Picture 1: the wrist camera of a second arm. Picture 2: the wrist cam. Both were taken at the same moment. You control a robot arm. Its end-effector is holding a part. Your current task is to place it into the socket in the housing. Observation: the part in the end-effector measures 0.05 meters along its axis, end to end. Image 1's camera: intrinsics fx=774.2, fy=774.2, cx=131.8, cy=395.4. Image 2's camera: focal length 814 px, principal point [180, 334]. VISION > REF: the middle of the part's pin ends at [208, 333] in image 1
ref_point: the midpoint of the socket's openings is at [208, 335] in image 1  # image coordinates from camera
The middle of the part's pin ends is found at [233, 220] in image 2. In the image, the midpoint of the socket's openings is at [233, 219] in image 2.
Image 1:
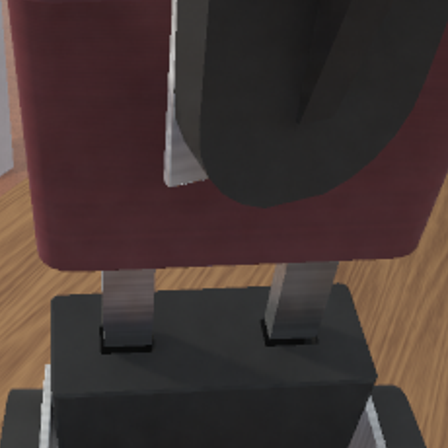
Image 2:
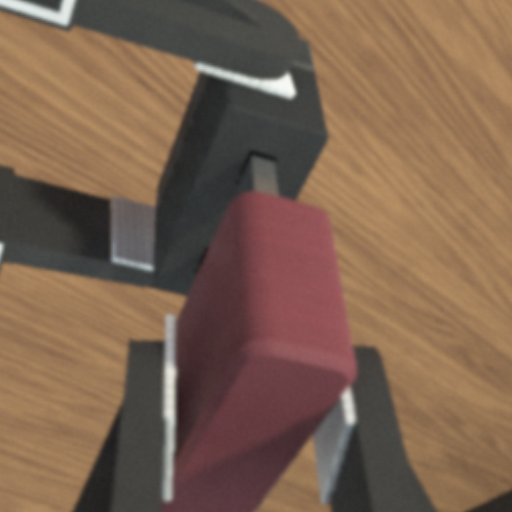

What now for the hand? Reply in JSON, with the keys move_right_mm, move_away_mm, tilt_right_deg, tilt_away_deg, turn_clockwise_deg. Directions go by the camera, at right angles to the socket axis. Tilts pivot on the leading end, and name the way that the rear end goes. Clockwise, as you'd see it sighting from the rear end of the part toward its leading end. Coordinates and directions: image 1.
{"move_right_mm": 0.0, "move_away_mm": 0.0, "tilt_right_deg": 0, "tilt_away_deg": 0, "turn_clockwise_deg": 0}
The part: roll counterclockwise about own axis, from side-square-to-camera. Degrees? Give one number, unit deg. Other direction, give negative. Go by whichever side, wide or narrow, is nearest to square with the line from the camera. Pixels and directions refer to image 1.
13
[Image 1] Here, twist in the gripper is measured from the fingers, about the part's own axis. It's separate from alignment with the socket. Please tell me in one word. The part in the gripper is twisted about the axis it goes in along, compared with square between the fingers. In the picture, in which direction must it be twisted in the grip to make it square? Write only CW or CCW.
CCW
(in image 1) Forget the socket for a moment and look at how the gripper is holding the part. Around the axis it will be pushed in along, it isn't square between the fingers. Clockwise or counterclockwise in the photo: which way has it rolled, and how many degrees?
clockwise, 16 degrees
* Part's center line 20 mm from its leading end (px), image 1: [224, 217]
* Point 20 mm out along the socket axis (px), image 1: [223, 219]
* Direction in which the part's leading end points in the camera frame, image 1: [-0.01, 0.60, 0.80]
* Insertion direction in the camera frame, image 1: [-0.01, 0.60, 0.80]
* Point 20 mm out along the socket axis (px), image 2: [237, 298]
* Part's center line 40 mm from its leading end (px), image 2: [241, 397]
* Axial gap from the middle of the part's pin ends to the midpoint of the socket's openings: 0.0004 m
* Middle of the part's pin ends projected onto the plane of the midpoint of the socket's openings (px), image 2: [232, 219]
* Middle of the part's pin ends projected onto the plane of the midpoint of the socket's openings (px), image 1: [208, 335]
